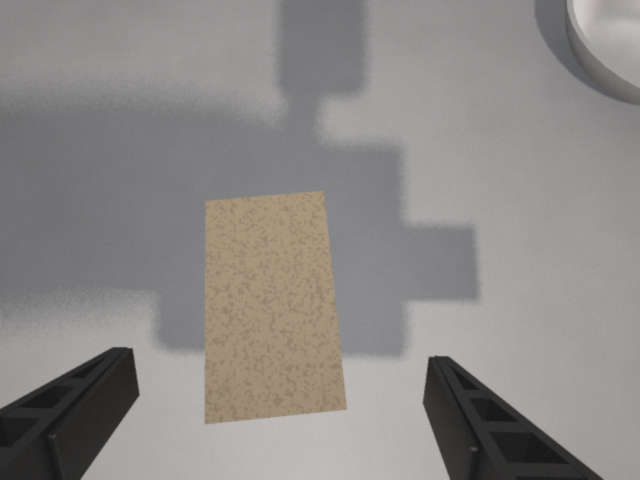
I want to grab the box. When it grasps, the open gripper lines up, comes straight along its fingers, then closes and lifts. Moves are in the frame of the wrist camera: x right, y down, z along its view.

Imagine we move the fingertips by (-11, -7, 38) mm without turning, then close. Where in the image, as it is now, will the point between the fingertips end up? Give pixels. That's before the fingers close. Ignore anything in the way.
(263, 320)

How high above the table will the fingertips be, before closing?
14 mm

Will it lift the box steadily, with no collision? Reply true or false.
true
